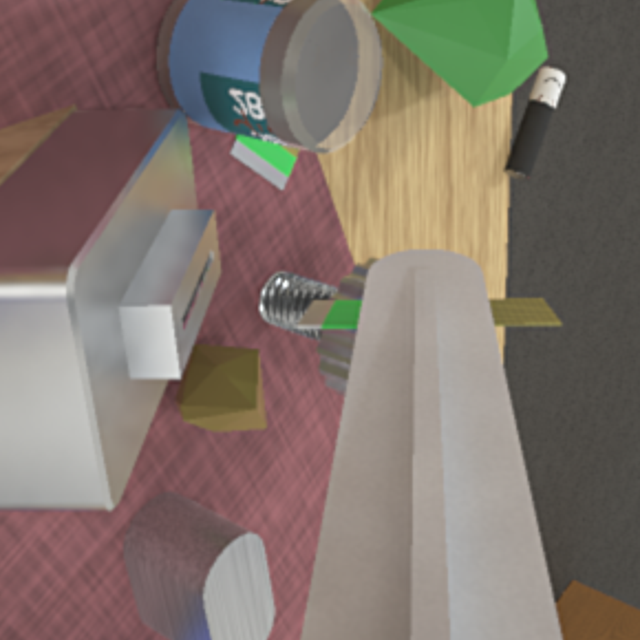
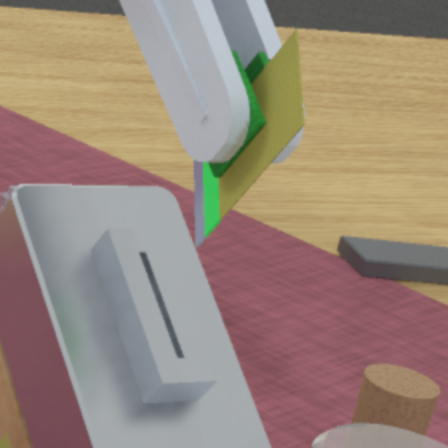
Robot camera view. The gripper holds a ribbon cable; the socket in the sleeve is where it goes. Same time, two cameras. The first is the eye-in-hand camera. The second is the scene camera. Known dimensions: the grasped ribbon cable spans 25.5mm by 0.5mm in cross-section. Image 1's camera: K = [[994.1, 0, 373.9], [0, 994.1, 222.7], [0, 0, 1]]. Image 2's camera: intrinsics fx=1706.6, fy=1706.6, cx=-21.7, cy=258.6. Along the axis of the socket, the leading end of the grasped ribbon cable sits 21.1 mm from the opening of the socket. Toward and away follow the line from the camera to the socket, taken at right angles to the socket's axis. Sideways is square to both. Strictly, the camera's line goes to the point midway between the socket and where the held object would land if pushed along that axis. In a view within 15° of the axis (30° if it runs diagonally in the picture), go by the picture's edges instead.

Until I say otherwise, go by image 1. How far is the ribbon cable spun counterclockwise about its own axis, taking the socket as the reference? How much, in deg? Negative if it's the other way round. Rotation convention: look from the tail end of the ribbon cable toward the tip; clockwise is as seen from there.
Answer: -20

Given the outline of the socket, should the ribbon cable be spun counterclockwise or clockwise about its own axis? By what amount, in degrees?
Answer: Counterclockwise, 20 degrees

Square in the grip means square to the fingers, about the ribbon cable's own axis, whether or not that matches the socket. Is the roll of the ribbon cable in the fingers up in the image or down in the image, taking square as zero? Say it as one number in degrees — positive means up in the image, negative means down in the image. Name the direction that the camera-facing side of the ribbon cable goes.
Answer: 20

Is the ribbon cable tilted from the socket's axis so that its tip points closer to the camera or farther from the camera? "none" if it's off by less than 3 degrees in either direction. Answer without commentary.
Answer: none

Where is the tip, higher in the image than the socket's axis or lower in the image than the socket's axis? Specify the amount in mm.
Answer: Lower, 4.9 mm

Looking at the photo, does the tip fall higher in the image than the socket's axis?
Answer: No

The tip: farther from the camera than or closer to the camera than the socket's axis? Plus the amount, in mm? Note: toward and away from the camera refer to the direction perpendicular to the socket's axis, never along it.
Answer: Closer, 11.5 mm
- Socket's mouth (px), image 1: (198, 286)
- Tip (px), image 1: (305, 313)
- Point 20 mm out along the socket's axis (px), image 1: (307, 285)
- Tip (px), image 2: (195, 199)
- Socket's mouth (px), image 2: (162, 303)
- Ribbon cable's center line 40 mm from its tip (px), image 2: (295, 81)
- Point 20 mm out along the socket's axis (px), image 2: (207, 252)
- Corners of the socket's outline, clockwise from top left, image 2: (139, 251), (146, 251), (185, 356), (178, 357)
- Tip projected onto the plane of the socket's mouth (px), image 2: (149, 254)
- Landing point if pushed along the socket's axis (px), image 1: (183, 314)
